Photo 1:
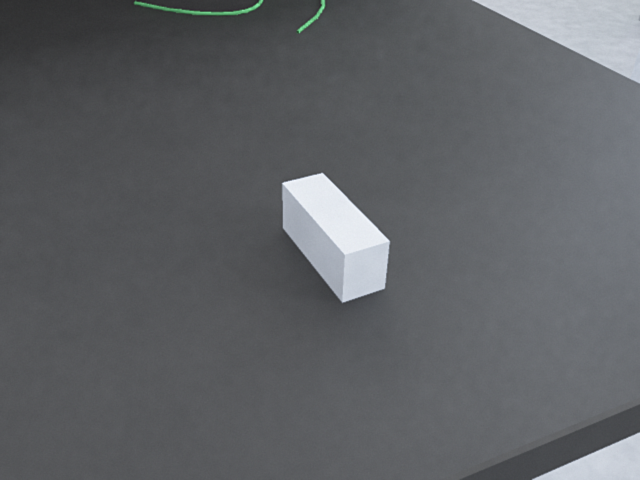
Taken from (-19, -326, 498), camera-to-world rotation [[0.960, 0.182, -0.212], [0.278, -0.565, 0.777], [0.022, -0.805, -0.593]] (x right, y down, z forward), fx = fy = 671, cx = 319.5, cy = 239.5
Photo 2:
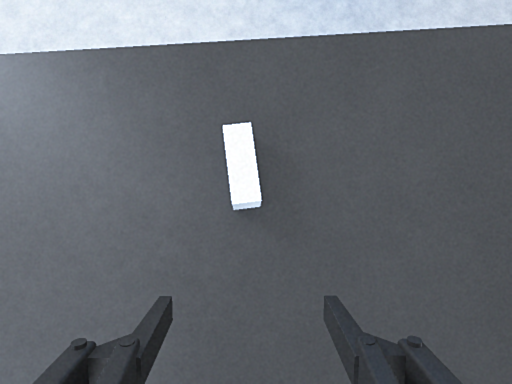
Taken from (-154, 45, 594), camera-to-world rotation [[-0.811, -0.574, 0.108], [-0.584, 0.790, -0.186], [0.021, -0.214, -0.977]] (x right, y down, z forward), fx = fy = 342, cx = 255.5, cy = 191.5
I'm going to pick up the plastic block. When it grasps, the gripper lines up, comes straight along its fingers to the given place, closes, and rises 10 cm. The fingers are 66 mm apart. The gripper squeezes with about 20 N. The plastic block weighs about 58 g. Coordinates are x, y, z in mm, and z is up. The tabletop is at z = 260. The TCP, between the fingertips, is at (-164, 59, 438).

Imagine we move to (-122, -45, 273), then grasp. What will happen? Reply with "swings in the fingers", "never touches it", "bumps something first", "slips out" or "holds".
bumps something first
